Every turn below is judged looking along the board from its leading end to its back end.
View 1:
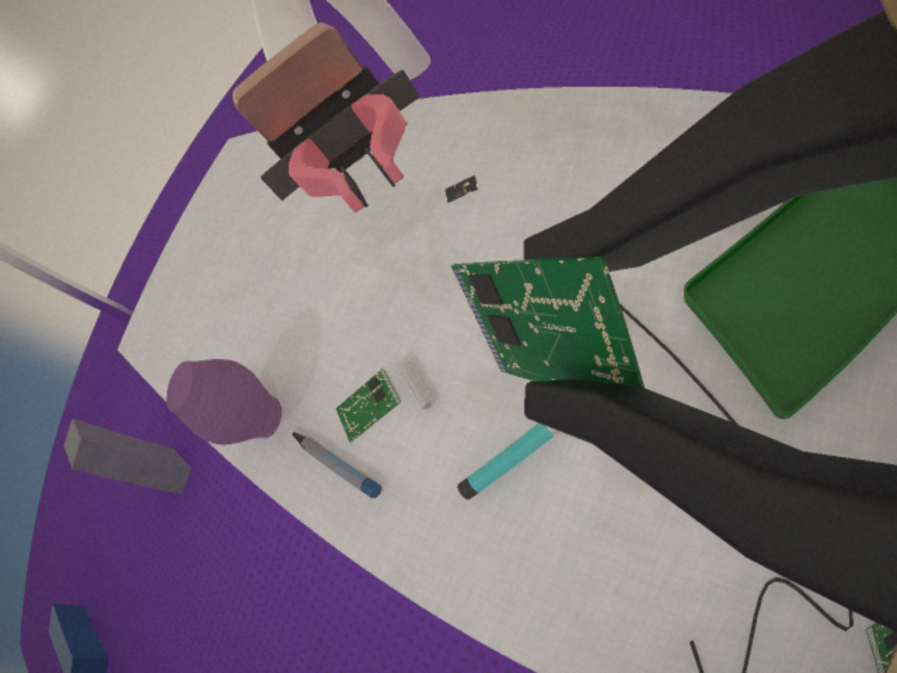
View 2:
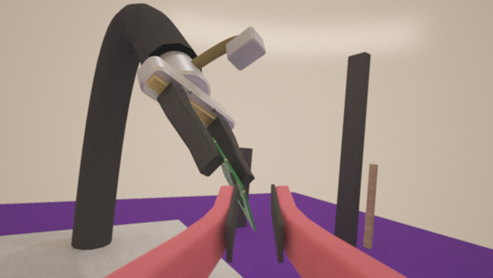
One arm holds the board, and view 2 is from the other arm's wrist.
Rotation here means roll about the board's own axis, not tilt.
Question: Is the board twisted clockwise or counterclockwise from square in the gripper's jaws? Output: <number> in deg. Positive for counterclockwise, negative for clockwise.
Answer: -32

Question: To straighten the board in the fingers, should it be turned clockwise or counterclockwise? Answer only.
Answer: counterclockwise
